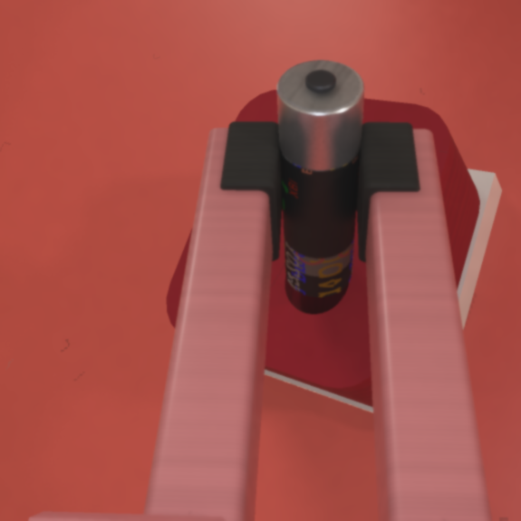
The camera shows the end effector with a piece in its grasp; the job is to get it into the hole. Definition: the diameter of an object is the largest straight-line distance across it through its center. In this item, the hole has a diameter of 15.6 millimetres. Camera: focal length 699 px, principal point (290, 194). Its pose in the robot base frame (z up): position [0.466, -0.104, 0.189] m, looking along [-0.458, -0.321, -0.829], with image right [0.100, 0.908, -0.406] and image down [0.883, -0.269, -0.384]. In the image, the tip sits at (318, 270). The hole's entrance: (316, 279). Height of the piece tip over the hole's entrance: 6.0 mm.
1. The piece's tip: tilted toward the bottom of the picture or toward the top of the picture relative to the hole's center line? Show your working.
Tip at (318, 270)
50 mm back along its center line: (320, 84)
If it were straight, that would be at (198, 176)
The difference has a component of 86.2 px toward the top of the picture
At about 5.47 px/mm, that's 86.2 / 5.47 = 15.8 mm
Its rear end leans asin(15.8 / 50) = 18° that way, so its tip points toward the bottom of the picture
=> down

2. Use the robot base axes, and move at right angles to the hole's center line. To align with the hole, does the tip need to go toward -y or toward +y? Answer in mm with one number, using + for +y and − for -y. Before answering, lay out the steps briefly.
Move to the right ≈ -2.9 mm, along [0.11, 0.99, 0.00]
Move toward the bottom of the picture ≈ -0.1 mm, along [0.99, -0.11, 0.00]
y: -2.9 × 0.99 + -0.1 × -0.11 = -2.9 mm
=> -2.9

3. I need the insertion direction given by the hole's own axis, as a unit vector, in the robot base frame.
[0.00, 0.00, -1.00]

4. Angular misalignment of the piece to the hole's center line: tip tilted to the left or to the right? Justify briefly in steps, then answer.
Tip at (318, 270)
50 mm back along its center line: (320, 84)
If it were straight, that would be at (198, 176)
The difference has a component of 105.8 px to the right
At about 5.8 px/mm, that's 105.8 / 5.8 = 18.2 mm
Its rear end leans asin(18.2 / 50) = 21° that way, so its tip points to the left
=> left

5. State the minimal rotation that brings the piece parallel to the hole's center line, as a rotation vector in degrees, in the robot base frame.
[24, 16, 0]

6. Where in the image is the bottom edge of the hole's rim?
(317, 314)

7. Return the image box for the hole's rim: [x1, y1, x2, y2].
[284, 246, 349, 314]

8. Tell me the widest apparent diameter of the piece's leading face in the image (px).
67

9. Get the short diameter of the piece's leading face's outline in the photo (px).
53

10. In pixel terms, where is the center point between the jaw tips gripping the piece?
(319, 162)

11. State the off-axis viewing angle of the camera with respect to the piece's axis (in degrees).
37

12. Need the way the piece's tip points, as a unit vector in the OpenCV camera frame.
[0.02, 0.68, 0.73]

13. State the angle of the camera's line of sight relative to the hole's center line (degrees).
28

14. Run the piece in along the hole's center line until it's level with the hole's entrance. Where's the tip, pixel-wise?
(328, 278)

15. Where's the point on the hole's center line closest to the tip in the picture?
(306, 272)
